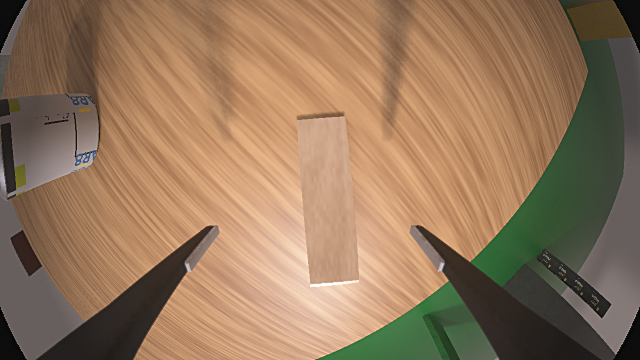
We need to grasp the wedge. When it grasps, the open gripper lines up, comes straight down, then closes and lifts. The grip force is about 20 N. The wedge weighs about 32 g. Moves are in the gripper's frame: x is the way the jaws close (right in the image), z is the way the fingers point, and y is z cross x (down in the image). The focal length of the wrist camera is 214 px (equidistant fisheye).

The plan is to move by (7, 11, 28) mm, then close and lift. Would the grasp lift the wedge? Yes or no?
Yes

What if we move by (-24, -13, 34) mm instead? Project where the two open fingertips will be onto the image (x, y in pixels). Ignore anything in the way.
(204, 181) and (351, 181)

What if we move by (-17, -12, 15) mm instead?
(198, 194) and (370, 195)

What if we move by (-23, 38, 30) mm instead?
(216, 254) and (348, 259)

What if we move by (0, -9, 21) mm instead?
(231, 196) and (397, 196)
